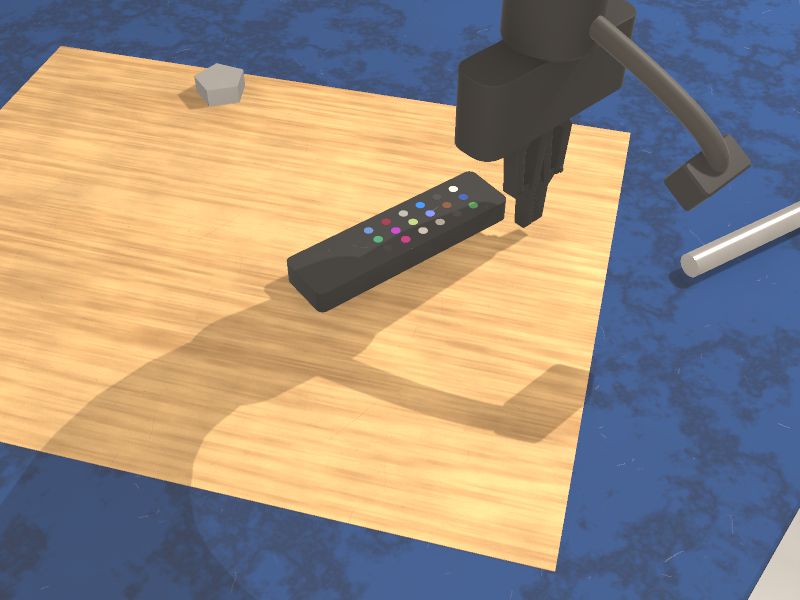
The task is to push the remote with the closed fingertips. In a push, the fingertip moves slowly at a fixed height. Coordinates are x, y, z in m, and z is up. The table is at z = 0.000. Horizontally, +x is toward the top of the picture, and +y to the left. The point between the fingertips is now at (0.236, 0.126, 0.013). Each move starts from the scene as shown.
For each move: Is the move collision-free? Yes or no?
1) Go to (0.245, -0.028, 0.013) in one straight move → Yes
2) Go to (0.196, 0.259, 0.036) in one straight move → Yes
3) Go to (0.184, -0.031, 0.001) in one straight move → No
